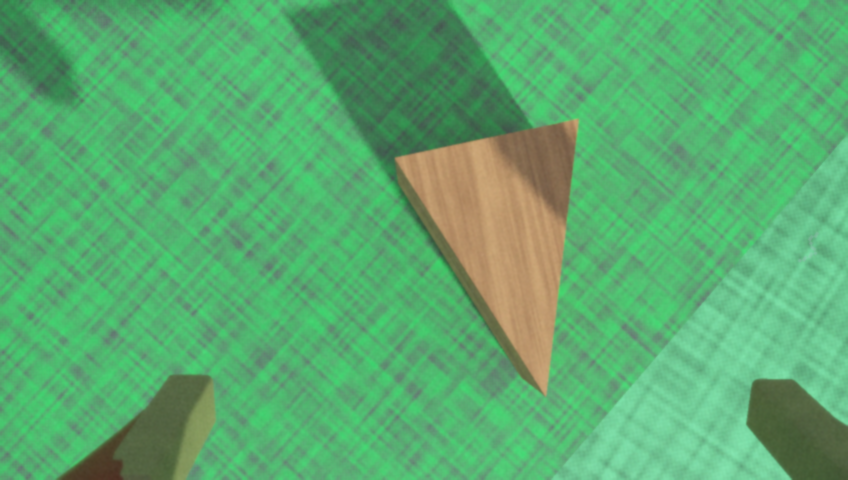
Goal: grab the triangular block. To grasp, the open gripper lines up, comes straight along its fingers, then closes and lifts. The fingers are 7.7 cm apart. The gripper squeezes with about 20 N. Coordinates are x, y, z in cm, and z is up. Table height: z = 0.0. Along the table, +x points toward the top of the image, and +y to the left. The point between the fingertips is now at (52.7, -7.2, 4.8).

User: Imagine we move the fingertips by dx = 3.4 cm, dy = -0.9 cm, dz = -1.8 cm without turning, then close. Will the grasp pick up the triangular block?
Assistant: No

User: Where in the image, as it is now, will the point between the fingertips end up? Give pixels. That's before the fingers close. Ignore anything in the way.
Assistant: (526, 184)

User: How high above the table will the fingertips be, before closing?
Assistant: 3.0 cm

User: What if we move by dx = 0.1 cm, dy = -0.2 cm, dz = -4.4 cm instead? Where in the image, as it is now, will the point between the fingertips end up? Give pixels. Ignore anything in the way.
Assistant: (473, 365)

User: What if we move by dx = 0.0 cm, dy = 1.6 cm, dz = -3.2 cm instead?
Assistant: (382, 376)
